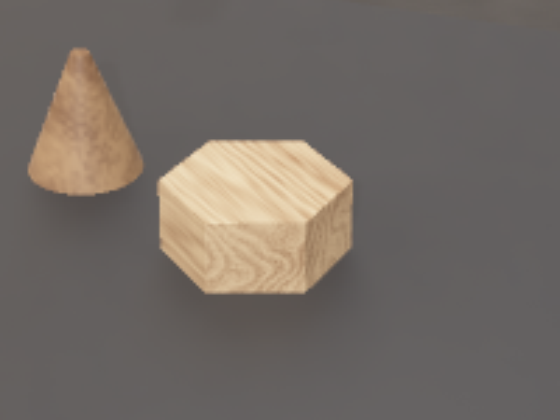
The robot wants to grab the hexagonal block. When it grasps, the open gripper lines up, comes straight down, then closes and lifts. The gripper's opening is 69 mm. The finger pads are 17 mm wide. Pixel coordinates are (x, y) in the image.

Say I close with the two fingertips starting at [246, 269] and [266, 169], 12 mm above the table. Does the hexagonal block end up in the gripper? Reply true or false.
true
